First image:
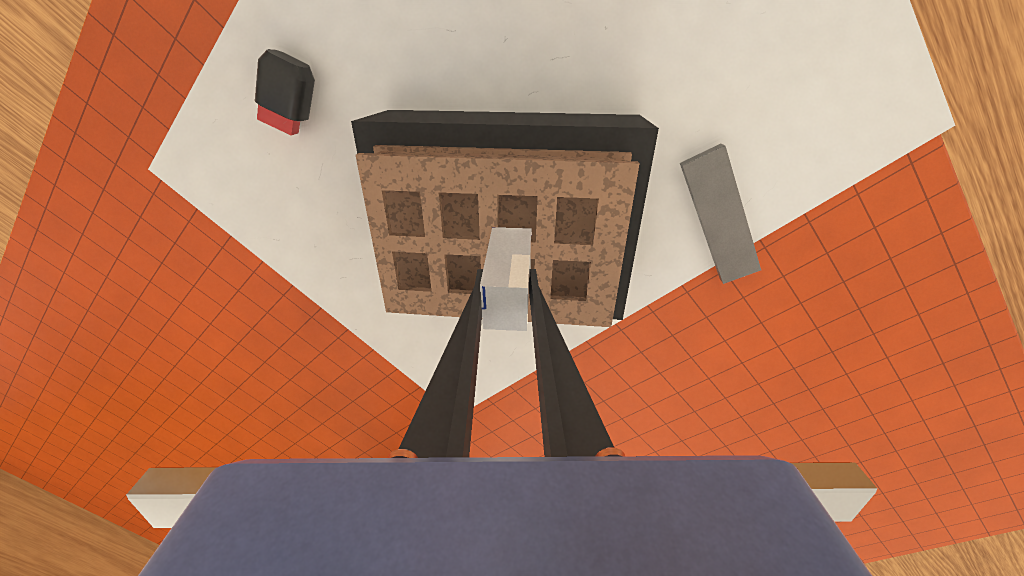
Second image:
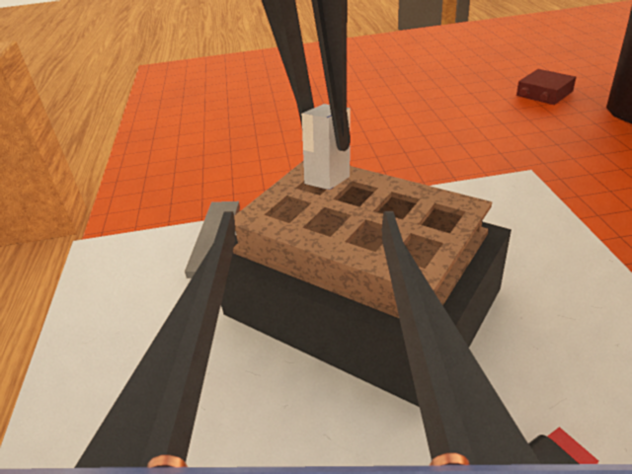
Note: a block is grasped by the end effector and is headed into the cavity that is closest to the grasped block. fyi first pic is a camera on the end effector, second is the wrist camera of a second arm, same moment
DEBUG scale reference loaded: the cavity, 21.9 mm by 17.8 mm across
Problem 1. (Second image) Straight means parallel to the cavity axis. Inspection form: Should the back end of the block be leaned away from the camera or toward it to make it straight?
The back end should be leaned 8° toward the camera.
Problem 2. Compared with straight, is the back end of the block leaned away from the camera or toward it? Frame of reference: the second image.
Away from the camera
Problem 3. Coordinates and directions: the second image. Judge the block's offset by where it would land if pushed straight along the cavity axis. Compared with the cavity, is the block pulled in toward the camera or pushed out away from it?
Pushed out
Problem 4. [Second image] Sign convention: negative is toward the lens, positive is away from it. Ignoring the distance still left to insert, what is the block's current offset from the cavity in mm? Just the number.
3.0
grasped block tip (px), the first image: (511, 248)
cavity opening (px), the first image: (516, 219)
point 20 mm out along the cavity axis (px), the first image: (512, 236)
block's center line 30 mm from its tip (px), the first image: (505, 297)
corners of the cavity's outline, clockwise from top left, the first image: (497, 194), (537, 196), (535, 242), (497, 240)
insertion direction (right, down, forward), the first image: [0.10, -0.51, 0.85]
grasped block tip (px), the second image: (327, 180)
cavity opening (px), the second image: (327, 221)
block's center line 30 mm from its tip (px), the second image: (326, 123)
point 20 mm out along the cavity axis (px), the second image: (324, 190)
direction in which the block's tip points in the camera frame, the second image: [0.02, 0.87, 0.49]
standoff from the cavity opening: 24.1 mm
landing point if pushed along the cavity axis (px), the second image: (330, 217)
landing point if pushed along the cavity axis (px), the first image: (517, 226)
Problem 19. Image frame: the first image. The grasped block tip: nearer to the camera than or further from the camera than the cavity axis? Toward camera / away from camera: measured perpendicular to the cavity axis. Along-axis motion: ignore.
further
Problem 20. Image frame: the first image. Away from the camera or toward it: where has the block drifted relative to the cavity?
Away from it
